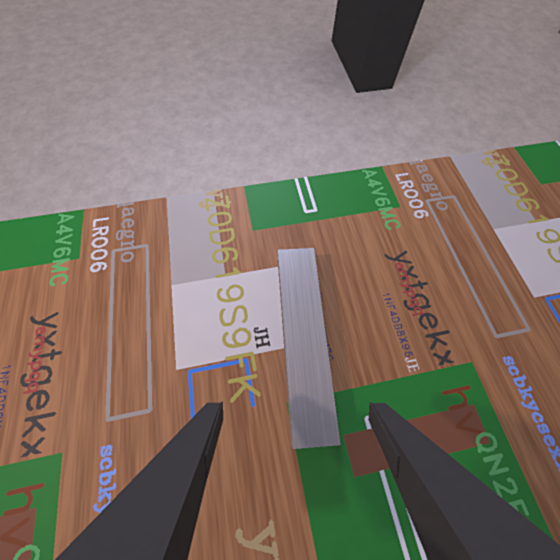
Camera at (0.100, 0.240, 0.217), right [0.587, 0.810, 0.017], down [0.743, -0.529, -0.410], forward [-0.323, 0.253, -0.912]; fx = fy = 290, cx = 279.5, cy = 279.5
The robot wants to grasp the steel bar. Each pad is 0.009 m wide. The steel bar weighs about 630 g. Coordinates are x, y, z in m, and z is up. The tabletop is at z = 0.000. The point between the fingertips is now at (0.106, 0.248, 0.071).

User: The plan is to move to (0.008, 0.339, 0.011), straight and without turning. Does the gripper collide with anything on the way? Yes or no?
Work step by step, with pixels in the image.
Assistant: Path of the gripper's tip: (296, 410) to (306, 236)
Height above the table: 0.071 m to 0.011 m
Nothing is in the way.
Answer: No

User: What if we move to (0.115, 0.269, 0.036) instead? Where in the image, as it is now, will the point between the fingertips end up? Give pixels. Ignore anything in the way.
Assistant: (331, 400)

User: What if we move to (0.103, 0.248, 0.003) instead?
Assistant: (286, 407)

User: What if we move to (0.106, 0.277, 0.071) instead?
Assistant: (344, 371)

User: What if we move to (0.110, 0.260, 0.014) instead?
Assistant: (309, 403)
